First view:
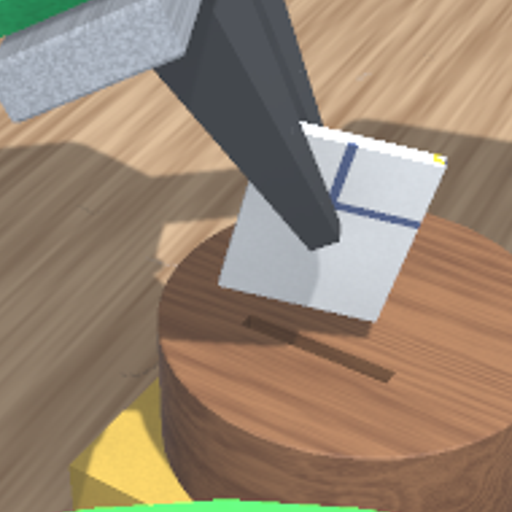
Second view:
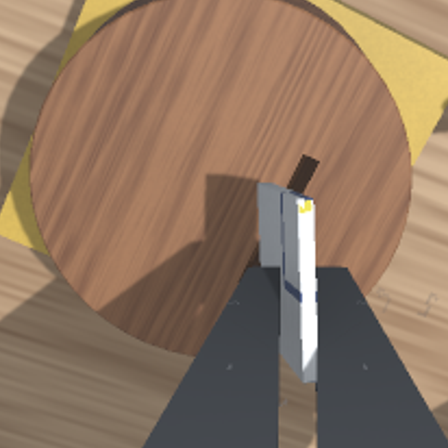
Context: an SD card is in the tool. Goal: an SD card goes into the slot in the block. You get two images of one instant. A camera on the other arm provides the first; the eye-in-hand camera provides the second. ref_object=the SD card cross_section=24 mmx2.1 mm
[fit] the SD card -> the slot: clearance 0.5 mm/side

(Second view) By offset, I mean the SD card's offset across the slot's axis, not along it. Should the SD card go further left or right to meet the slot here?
right

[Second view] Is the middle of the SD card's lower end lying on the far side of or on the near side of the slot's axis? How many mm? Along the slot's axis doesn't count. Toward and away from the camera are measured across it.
3.0 mm to the far side

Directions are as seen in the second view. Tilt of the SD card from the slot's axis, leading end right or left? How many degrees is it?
9 deg left

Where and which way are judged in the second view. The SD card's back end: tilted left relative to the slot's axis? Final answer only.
no

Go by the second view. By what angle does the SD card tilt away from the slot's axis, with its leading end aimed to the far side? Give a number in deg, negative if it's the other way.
+12

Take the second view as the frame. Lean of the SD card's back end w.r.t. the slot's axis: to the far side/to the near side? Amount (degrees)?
12 deg to the near side

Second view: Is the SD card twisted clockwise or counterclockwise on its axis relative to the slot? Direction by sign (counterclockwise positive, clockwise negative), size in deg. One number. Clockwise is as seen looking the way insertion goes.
+27

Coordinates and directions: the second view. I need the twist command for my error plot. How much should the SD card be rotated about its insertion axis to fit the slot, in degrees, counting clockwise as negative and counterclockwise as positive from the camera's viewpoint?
-27°
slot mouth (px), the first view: [316, 347]
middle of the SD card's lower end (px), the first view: [297, 299]
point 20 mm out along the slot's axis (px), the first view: [322, 239]
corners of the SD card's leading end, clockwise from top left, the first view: [219, 276], [375, 312], [375, 323], [217, 286]
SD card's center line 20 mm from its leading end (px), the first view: [333, 204]
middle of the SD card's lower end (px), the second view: [266, 257]
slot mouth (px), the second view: [277, 223]
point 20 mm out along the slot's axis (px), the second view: [282, 268]
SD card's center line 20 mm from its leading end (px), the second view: [290, 277]
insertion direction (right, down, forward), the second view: [-0.06, -0.39, 0.92]
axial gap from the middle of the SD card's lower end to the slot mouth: 7.3 mm
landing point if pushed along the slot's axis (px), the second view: [265, 241]
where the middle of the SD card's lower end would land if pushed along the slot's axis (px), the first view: [295, 337]

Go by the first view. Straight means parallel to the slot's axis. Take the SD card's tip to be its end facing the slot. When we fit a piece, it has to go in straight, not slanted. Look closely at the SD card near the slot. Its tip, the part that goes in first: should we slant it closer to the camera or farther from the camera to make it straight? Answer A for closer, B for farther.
A

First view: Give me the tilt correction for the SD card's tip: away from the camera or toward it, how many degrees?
Toward the camera, 9°

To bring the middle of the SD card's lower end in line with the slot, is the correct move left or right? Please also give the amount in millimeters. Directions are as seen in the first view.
3.2 mm right

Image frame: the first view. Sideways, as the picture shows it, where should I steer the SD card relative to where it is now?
Further right
